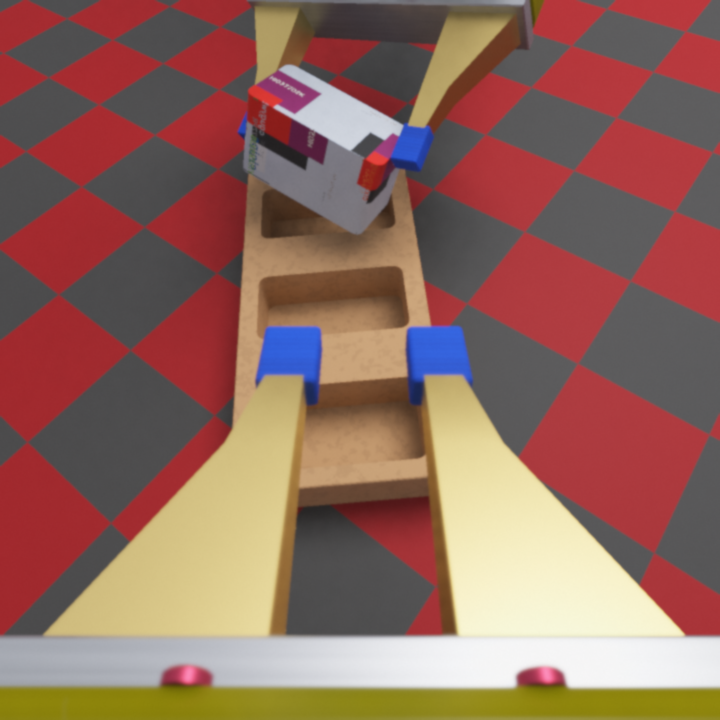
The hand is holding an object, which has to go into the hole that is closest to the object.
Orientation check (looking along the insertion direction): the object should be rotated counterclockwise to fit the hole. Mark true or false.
True

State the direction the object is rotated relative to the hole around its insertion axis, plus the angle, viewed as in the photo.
clockwise, 33°

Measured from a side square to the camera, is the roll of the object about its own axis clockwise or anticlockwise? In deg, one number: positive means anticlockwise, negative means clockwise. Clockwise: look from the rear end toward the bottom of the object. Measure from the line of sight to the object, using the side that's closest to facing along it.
-24

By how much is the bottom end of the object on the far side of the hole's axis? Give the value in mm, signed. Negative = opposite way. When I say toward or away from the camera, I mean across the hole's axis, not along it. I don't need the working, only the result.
0.9

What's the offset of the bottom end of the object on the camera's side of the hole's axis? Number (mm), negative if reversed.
-0.9

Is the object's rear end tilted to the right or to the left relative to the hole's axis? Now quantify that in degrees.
17 deg right
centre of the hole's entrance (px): (327, 208)
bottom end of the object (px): (317, 184)
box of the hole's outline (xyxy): [260, 178, 396, 239]
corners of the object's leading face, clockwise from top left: (239, 168), (279, 137), (390, 200), (358, 236)
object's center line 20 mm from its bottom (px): (325, 146)
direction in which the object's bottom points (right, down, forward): [-0.24, 0.54, 0.81]
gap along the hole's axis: 13.5 mm
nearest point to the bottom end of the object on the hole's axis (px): (323, 185)
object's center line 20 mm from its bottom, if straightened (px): (311, 146)
